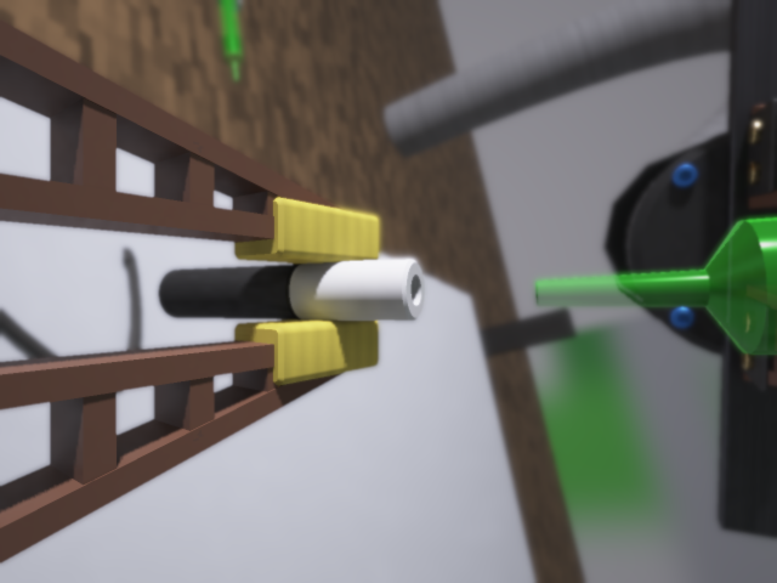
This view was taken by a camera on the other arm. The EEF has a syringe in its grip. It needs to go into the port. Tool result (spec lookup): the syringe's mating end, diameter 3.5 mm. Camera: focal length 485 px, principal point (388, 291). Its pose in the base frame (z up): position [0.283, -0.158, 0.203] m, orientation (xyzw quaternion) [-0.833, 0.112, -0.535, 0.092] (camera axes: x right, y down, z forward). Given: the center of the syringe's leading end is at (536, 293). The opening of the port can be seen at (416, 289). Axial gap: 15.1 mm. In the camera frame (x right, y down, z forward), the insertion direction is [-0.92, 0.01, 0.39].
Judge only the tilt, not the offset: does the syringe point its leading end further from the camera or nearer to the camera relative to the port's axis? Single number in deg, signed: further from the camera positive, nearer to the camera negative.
-2
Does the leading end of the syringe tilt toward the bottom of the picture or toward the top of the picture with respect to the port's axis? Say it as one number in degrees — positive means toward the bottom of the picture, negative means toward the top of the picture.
1
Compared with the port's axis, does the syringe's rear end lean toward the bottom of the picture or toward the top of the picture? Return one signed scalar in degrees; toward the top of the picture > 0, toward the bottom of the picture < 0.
1
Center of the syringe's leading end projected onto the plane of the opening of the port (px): (404, 294)
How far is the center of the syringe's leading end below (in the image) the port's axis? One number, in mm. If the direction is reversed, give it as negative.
0.6
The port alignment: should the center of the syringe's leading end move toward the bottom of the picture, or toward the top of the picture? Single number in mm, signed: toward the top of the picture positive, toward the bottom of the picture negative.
0.6
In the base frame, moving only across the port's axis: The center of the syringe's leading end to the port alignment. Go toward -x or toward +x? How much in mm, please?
+x, 4.1 mm
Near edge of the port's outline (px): (410, 289)
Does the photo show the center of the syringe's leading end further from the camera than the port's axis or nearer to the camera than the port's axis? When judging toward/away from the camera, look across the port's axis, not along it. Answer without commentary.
Nearer
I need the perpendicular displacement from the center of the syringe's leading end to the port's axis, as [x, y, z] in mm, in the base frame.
[4.1, 0.3, 0.0]
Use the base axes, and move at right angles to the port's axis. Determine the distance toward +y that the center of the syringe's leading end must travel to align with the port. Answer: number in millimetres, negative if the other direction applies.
0.3
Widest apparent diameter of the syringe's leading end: 26 px
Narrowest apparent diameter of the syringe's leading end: 2 px
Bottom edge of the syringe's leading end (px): (536, 306)
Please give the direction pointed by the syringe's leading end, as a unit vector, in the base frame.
[-0.05, 0.25, -0.97]
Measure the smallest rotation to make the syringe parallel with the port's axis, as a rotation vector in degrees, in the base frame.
[1, -2, -1]
